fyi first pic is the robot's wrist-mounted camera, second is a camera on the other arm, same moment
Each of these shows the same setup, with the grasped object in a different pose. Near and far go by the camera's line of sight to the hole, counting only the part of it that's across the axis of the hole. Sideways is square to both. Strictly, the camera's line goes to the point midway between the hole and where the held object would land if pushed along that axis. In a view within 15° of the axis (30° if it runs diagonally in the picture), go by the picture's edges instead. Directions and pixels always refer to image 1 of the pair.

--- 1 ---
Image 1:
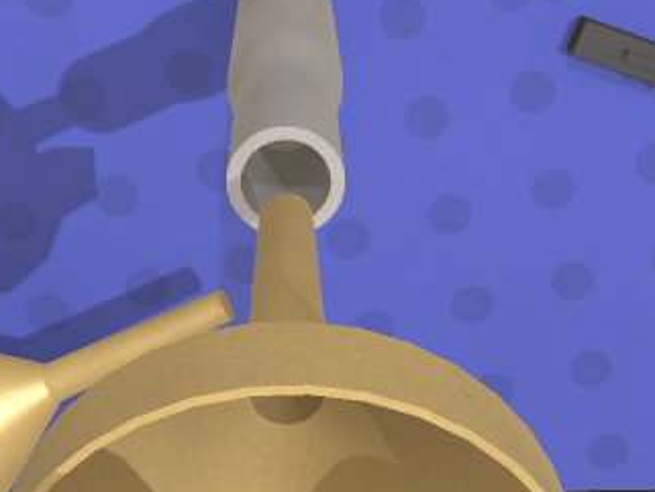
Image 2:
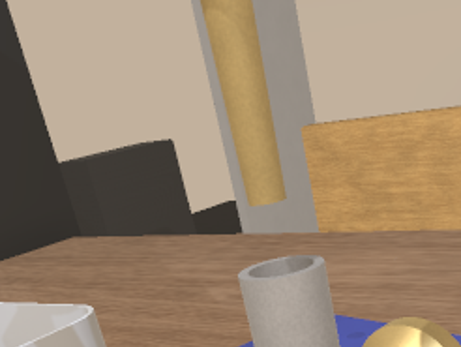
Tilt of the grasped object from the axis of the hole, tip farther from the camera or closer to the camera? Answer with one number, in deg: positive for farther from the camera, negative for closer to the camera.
0.0
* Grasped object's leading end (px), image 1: [286, 217]
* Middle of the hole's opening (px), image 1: [285, 182]
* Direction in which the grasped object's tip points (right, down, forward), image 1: [-0.02, -0.32, 0.95]

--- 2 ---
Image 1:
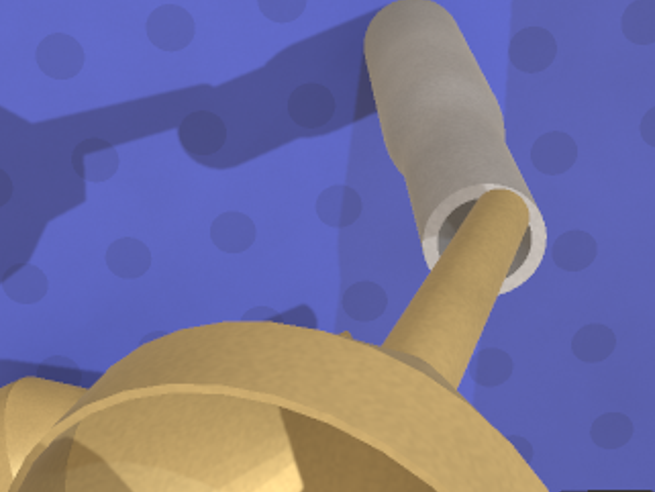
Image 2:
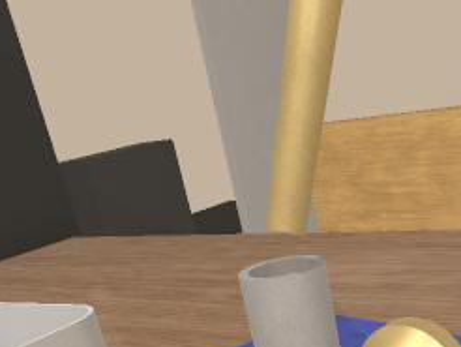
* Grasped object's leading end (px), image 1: [502, 214]
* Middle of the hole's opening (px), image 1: [484, 241]
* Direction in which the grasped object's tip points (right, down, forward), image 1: [0.36, -0.34, 0.87]

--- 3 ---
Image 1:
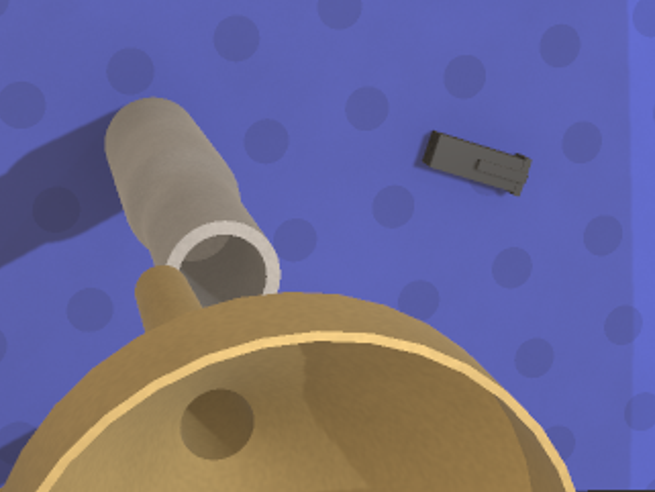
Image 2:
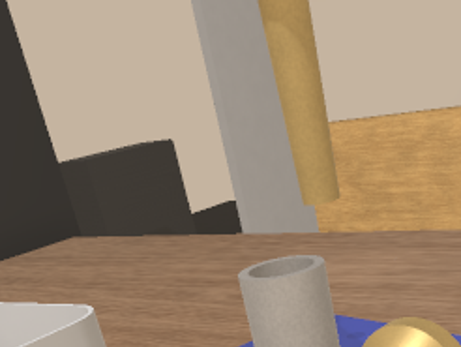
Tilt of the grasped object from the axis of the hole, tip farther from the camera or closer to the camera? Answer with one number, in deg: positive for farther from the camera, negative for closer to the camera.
-0.5
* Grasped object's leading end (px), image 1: [161, 290]
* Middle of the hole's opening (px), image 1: [222, 278]
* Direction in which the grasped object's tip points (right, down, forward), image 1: [-0.24, -0.17, 0.95]

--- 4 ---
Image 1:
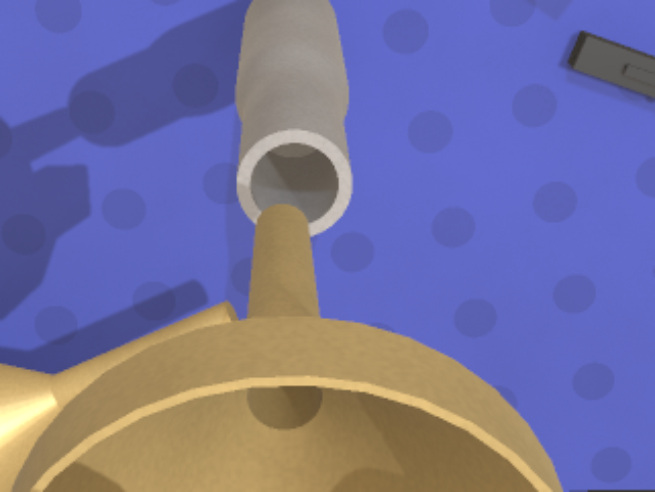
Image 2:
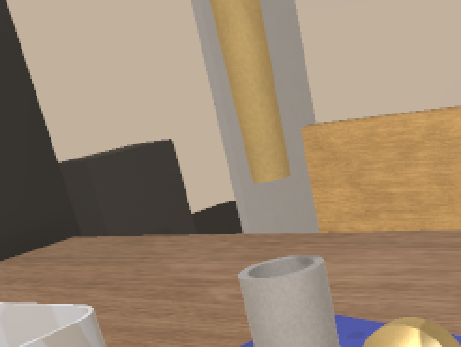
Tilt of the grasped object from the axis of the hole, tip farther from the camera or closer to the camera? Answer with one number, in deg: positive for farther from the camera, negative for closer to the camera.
0.0
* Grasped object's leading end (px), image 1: [282, 228]
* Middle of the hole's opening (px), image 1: [294, 184]
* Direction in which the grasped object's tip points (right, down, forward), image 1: [-0.03, -0.30, 0.95]

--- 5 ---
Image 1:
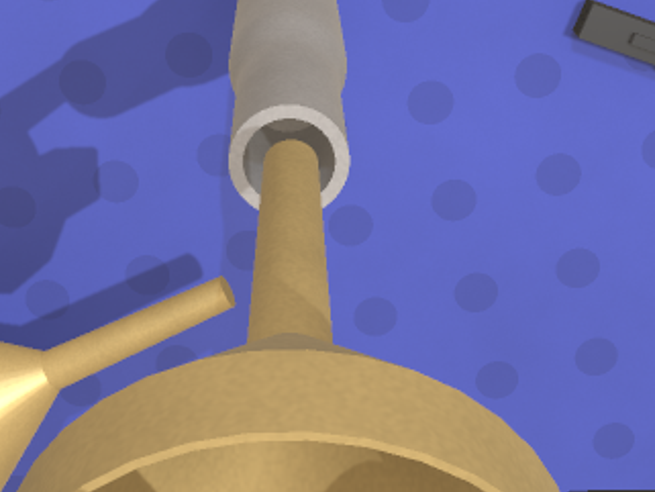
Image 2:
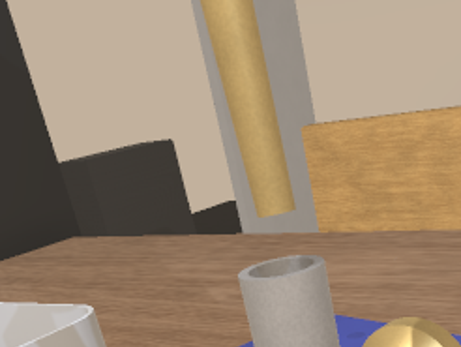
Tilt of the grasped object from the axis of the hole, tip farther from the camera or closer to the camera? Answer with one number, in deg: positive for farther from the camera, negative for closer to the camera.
-6.6
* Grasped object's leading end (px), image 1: [290, 164]
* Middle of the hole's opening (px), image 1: [289, 162]
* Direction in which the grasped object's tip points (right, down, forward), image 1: [-0.01, -0.43, 0.90]
